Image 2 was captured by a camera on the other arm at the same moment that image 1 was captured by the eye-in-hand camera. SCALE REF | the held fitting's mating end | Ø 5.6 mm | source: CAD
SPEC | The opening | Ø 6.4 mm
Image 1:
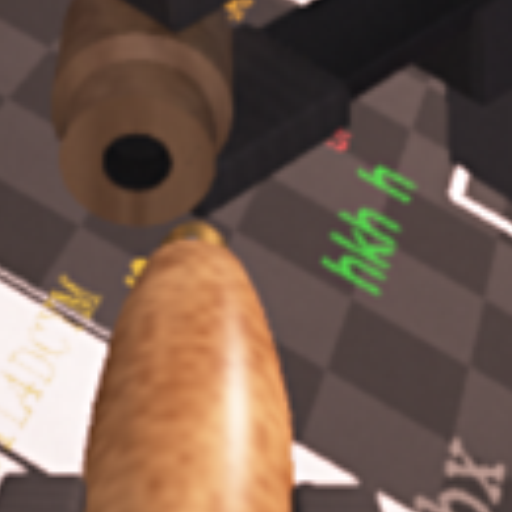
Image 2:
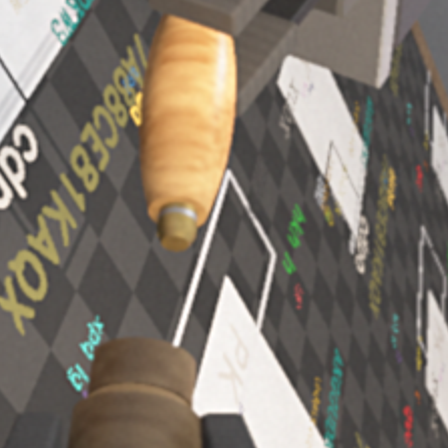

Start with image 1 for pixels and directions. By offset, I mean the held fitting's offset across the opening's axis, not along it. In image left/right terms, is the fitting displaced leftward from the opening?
No
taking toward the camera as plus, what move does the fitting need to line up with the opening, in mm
-3.6 mm
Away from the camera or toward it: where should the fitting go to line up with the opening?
Away from it
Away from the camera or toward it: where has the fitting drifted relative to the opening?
Toward it
